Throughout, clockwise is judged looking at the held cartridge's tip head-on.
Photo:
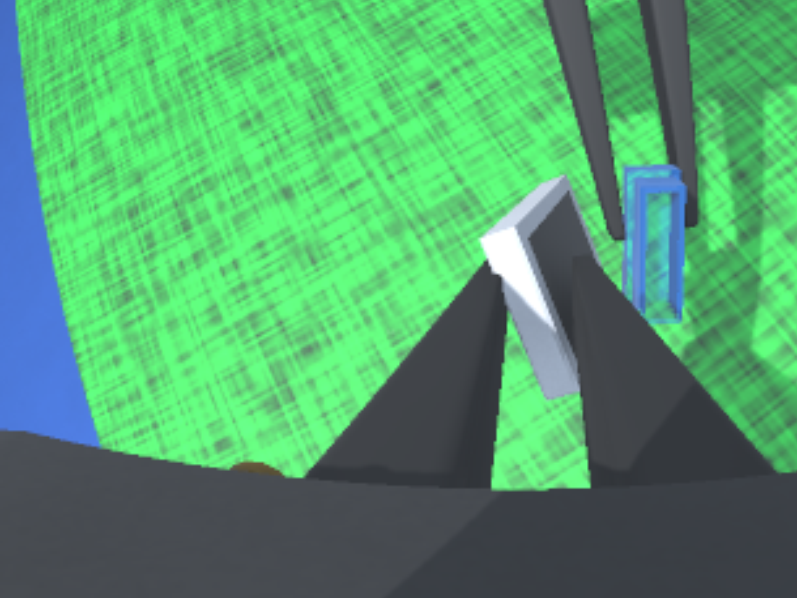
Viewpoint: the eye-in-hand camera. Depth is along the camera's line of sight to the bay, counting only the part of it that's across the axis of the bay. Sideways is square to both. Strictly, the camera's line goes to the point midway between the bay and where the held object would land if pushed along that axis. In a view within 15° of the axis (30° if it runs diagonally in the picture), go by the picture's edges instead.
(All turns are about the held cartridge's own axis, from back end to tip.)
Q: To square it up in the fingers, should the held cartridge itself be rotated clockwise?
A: No
